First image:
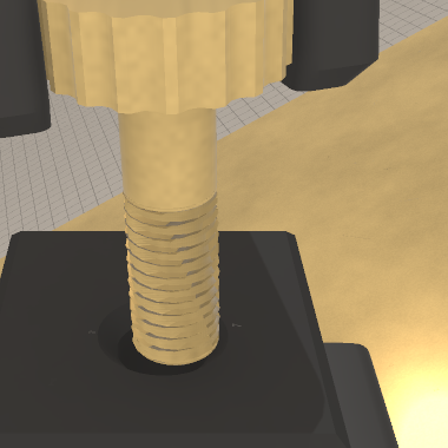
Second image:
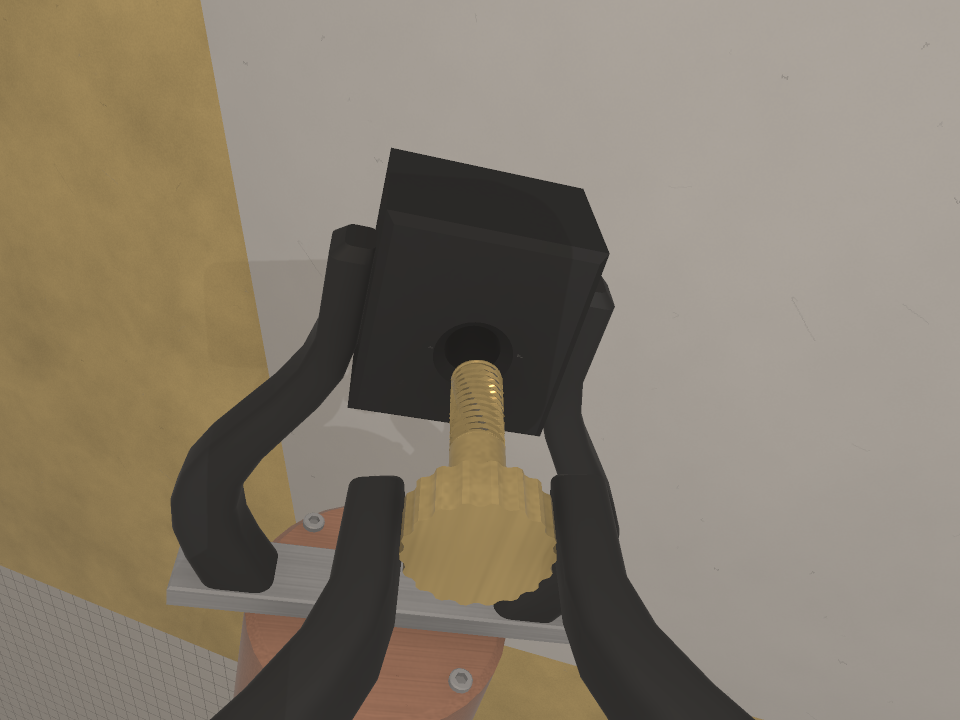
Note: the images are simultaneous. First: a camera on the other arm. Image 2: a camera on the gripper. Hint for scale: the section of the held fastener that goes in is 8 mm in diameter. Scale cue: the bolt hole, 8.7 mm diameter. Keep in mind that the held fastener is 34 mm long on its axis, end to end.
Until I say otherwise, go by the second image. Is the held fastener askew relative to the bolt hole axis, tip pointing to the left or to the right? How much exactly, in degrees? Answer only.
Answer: 3 deg right
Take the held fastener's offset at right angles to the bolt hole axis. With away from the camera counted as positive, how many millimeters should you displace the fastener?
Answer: -3 mm
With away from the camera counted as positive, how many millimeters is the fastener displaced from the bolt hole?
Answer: 3 mm
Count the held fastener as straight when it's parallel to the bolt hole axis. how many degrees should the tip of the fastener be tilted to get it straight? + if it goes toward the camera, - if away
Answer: -2°
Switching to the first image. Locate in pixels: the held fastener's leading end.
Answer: [176, 338]
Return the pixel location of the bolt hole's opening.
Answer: [162, 333]
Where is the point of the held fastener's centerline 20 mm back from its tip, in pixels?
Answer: [168, 142]
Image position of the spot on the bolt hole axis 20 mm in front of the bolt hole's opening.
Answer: [163, 140]
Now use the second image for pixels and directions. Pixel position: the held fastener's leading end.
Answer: [476, 378]
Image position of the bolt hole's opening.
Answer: [473, 355]
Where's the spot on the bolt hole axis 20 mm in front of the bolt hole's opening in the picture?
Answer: [481, 443]
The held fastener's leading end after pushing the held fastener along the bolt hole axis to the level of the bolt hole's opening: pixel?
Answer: [476, 372]
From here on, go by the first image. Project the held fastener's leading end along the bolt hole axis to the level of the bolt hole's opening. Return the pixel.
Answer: [176, 353]
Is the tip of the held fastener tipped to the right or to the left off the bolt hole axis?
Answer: Right
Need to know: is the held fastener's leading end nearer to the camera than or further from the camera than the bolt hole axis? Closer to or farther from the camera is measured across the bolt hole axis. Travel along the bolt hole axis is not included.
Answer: Nearer
